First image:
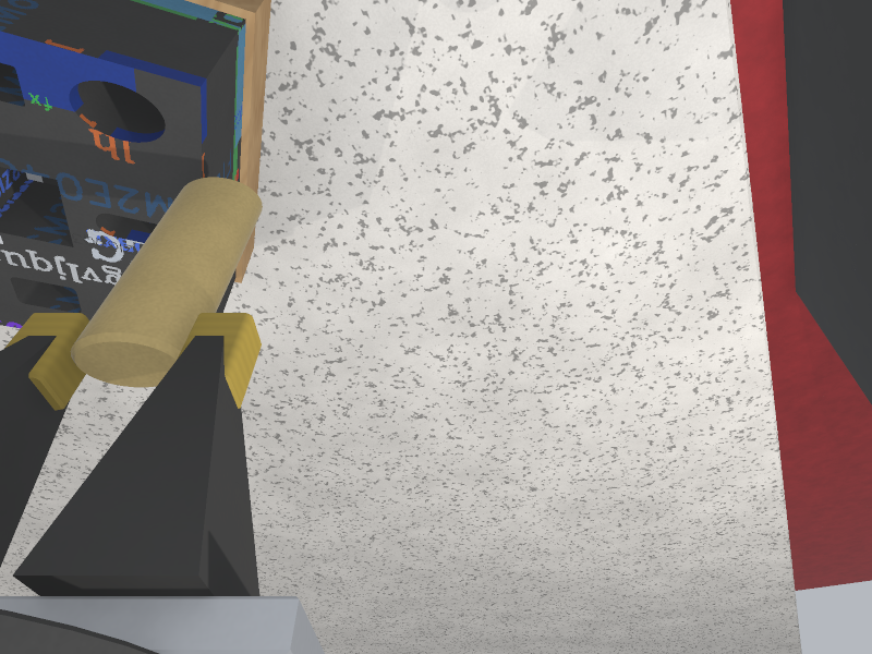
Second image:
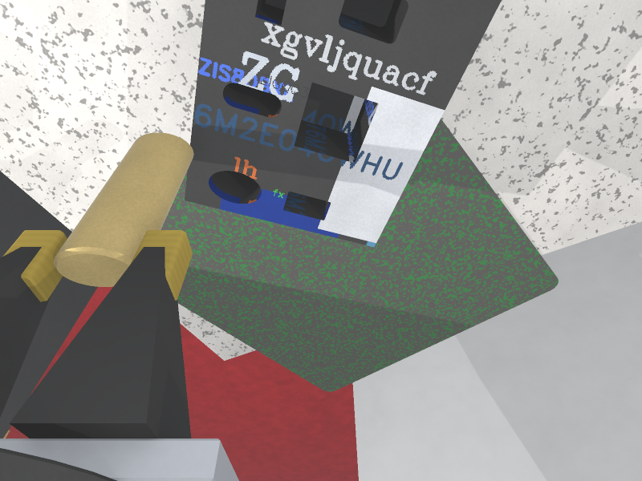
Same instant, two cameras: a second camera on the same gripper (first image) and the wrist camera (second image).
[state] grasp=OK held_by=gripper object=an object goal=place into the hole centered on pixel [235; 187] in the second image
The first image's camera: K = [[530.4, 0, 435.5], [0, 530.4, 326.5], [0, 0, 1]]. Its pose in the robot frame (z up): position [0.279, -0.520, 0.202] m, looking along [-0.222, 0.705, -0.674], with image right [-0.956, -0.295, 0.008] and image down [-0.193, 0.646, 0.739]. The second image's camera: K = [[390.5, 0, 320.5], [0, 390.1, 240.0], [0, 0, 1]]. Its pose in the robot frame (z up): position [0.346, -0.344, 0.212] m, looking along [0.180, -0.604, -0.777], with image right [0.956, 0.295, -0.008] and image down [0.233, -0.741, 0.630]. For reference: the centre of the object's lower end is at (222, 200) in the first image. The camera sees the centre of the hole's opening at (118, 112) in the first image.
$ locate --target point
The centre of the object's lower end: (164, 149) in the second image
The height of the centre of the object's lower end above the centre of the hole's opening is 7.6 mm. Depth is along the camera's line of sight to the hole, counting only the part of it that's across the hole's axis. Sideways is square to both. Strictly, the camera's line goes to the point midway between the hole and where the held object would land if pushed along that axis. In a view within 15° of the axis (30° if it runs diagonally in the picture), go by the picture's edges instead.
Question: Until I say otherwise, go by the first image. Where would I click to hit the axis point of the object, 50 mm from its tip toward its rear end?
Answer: (150, 326)
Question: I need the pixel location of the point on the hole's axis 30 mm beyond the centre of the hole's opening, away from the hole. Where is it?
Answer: (62, 178)
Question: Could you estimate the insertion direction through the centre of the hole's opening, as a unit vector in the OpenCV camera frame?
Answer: [-0.01, -0.74, 0.67]
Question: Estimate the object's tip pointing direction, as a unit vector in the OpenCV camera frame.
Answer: [0.00, -0.69, 0.73]
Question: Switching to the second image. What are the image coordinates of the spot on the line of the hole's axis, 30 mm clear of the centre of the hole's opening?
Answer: (220, 231)
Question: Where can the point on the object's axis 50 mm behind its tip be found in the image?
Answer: (112, 242)
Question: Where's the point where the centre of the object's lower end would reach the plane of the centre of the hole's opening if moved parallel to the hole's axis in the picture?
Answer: (170, 140)
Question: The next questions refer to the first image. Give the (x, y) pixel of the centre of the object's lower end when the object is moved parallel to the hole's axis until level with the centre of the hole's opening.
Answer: (229, 185)
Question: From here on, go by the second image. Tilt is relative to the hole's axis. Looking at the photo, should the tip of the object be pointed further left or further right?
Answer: It should be pointed further right.
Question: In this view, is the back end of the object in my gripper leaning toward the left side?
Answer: No
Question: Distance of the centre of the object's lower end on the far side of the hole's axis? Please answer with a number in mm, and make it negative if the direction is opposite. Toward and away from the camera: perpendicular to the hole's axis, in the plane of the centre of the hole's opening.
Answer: -5.9
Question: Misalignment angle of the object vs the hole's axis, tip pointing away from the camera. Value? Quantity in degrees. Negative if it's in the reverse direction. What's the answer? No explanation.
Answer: -3
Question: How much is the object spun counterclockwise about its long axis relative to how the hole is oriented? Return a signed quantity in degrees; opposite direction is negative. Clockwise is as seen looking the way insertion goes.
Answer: +17
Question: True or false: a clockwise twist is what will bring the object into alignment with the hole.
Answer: True
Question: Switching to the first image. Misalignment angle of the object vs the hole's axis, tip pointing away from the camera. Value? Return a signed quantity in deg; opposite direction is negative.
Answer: +3
